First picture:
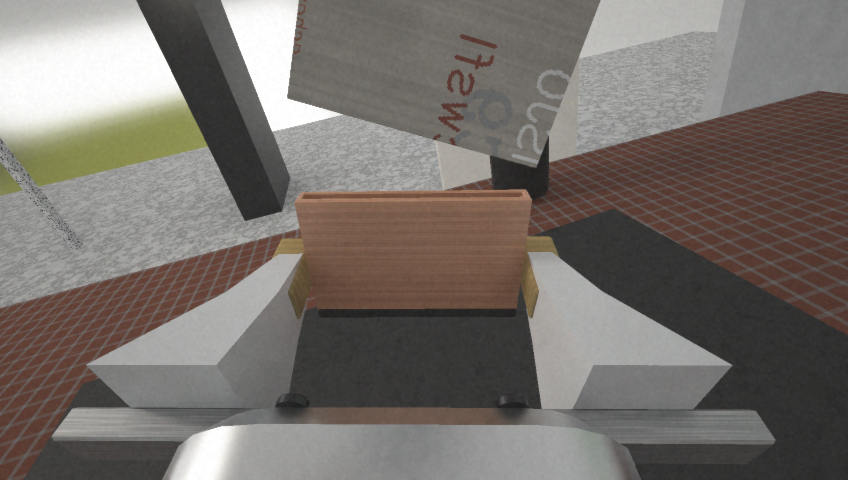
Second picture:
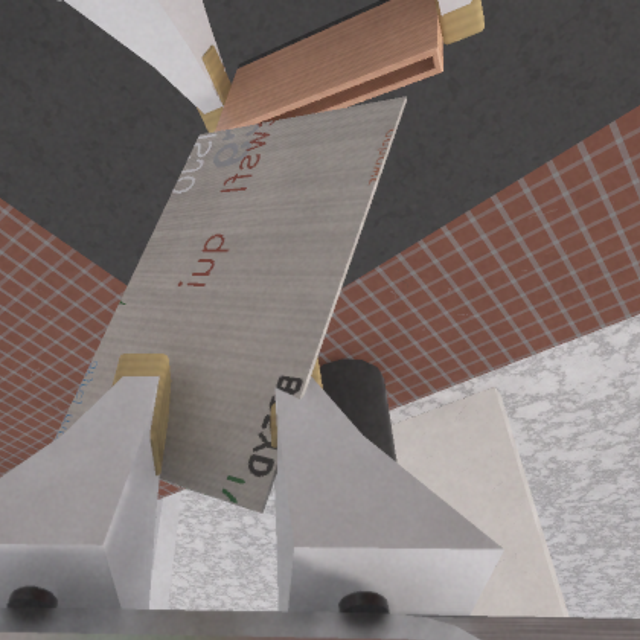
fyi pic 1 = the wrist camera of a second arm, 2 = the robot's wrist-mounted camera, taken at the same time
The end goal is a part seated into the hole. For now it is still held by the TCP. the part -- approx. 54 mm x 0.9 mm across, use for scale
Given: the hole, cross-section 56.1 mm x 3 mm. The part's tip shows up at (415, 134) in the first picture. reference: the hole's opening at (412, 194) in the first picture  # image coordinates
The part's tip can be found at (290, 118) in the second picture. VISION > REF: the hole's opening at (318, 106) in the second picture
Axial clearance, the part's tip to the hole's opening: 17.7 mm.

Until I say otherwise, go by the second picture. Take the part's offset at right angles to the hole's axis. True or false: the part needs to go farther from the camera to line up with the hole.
True
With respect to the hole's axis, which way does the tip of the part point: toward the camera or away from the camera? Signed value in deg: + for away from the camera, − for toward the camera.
-16
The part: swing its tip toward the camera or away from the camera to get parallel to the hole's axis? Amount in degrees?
away, 16°
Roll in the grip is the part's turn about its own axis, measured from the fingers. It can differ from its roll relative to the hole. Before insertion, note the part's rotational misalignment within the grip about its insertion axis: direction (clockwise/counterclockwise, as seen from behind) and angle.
Counterclockwise, 31°
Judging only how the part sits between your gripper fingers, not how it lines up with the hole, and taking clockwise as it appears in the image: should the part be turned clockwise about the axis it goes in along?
Yes
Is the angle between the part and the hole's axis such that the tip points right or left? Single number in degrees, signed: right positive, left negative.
9
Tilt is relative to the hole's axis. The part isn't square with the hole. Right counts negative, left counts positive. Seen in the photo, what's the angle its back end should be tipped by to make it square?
-9°
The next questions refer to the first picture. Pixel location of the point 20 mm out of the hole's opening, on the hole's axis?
(409, 114)
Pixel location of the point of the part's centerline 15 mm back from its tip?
(434, 58)
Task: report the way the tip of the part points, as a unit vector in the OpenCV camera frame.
[-0.26, 0.89, 0.37]
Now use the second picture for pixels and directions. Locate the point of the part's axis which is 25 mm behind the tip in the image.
(253, 207)
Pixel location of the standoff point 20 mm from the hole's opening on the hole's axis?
(309, 153)
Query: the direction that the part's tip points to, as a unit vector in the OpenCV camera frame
[0.36, -0.89, 0.29]
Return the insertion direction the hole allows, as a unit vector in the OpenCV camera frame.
[0.20, -0.81, 0.56]
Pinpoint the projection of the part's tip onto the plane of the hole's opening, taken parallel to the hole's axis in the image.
(300, 78)
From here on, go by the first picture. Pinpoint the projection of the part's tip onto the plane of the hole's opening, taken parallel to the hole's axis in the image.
(417, 209)
